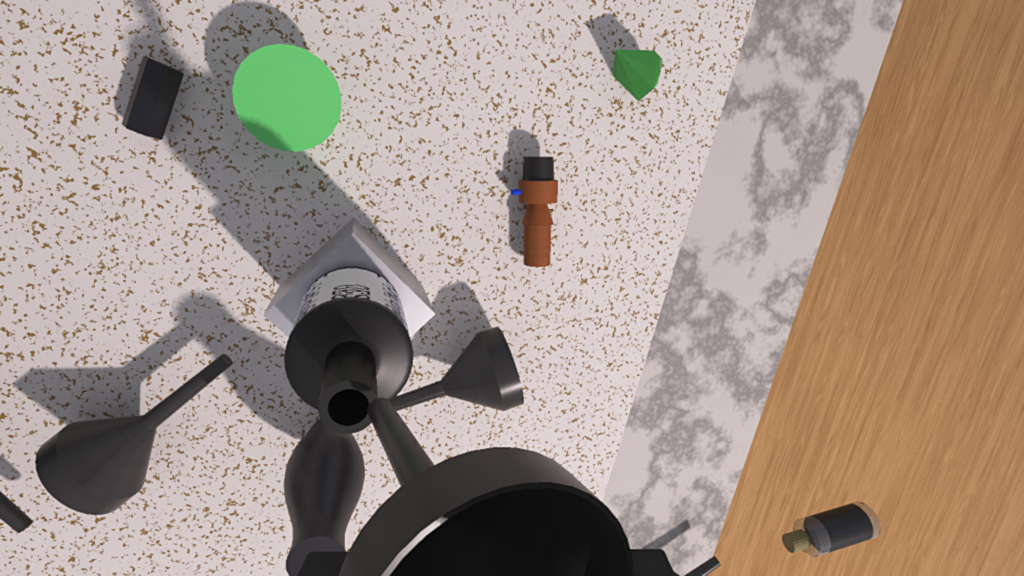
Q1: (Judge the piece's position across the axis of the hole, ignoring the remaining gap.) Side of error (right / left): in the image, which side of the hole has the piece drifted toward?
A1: Right
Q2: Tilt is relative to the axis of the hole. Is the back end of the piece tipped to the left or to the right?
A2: right
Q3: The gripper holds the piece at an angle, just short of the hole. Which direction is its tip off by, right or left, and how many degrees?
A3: Left, 10.0 degrees
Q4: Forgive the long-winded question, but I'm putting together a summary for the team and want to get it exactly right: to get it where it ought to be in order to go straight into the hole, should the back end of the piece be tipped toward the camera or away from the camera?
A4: Away
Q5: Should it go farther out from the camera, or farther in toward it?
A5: Farther out from the camera, 2 mm.
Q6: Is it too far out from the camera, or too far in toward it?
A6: Too far in toward the camera, 2 mm.
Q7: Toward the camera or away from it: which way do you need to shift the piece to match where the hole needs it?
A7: Away
